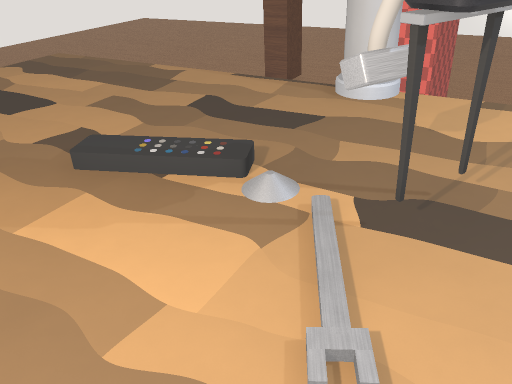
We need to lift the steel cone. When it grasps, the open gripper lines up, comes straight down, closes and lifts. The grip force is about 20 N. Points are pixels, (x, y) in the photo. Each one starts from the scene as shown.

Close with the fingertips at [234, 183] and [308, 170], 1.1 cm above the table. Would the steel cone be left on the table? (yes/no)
yes

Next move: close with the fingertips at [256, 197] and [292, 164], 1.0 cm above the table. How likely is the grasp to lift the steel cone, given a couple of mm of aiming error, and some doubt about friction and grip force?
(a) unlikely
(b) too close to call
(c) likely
a
